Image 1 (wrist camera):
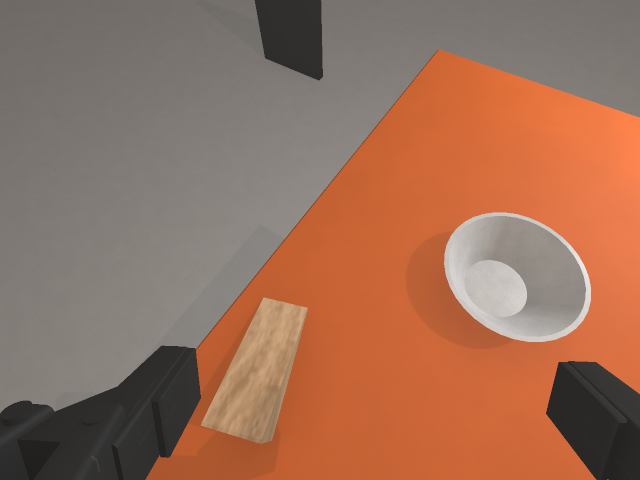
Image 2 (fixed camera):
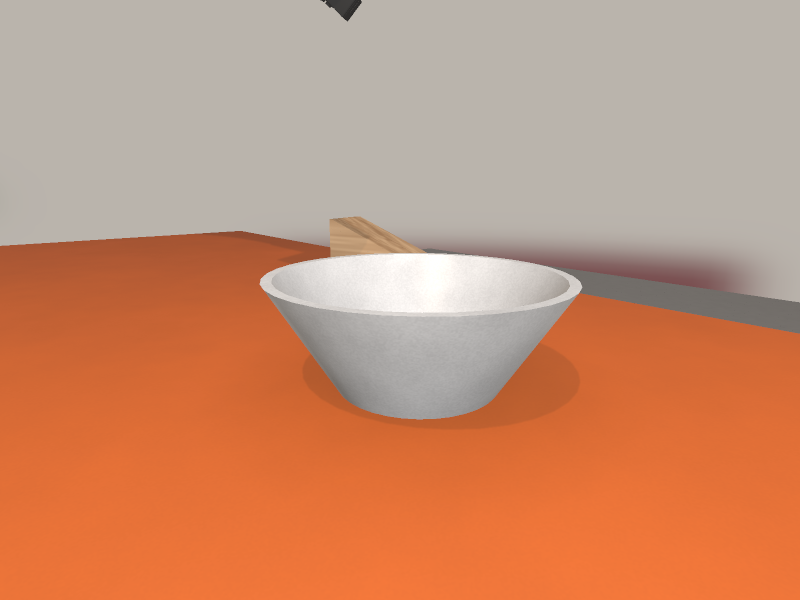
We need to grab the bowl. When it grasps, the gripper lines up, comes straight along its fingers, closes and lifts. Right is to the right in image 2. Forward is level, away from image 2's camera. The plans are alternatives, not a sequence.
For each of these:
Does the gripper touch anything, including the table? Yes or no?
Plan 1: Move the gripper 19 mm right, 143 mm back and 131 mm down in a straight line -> No
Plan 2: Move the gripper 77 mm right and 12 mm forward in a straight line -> No
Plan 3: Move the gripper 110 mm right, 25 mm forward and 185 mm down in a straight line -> Yes
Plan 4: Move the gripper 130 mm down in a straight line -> No
